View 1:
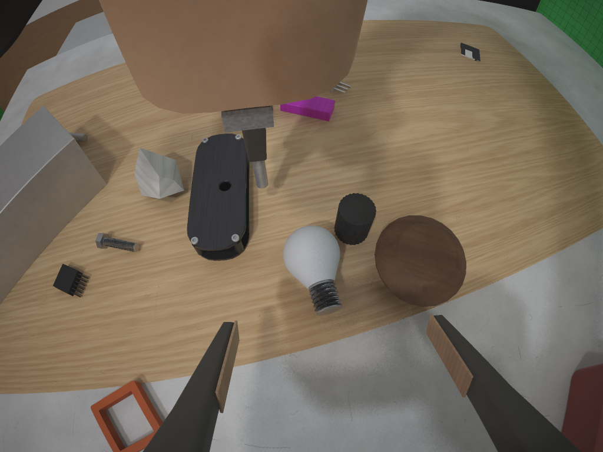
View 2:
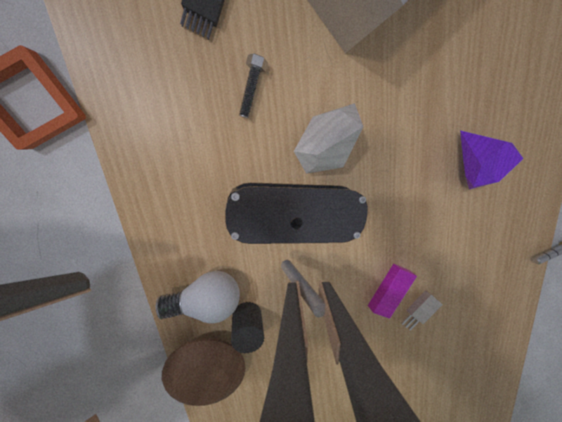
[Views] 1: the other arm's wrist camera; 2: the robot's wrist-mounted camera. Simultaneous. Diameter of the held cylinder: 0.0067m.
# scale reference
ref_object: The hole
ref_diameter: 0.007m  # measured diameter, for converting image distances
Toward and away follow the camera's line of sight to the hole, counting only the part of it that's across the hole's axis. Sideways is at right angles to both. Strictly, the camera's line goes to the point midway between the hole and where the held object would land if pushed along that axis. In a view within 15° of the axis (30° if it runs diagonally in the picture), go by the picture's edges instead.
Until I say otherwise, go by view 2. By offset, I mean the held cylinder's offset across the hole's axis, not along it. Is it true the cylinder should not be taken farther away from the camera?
Yes

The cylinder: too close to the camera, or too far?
Too far

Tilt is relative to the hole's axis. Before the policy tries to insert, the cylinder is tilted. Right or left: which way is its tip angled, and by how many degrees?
Left, 9 degrees

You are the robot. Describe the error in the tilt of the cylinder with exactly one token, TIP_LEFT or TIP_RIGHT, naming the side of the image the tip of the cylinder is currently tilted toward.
TIP_LEFT

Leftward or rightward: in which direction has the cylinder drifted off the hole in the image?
Leftward

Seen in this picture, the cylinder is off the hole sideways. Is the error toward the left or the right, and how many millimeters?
Toward the left, 16 mm
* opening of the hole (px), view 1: (224, 185)
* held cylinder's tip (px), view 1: (262, 184)
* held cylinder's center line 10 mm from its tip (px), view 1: (260, 171)
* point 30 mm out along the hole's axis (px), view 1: (214, 151)
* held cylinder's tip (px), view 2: (286, 264)
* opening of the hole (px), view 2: (296, 223)
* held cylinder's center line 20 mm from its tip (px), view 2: (299, 282)
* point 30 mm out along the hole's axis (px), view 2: (311, 245)
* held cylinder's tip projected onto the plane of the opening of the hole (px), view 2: (284, 259)
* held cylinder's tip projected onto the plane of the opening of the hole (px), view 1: (263, 190)

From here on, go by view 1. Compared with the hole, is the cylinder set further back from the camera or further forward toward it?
Further forward
